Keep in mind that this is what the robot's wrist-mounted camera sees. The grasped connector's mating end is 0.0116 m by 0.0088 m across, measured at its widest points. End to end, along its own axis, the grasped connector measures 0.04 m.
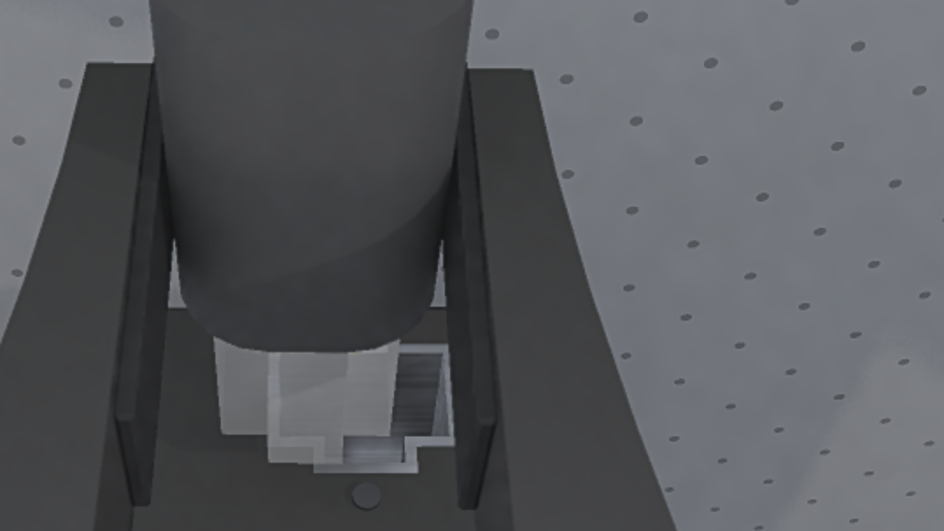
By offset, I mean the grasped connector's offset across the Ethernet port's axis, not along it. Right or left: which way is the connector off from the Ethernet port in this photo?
It's off to the left.

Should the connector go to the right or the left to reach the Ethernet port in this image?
The right

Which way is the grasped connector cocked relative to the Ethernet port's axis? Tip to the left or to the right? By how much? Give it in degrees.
0°

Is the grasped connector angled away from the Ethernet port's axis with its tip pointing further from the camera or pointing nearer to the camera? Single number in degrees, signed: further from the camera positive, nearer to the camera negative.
2

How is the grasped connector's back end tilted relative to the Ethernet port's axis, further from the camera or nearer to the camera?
nearer

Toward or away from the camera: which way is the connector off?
Toward the camera

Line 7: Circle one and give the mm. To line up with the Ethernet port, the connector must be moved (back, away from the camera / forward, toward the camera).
Back, away from the camera, 2.7 mm
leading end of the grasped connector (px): (306, 396)
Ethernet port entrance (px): (362, 394)
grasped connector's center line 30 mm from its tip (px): (310, 97)
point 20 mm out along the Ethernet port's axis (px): (374, 216)
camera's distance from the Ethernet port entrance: 10.3 cm
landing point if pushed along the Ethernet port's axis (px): (305, 423)
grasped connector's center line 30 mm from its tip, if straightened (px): (308, 86)
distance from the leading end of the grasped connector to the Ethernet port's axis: 4.9 mm
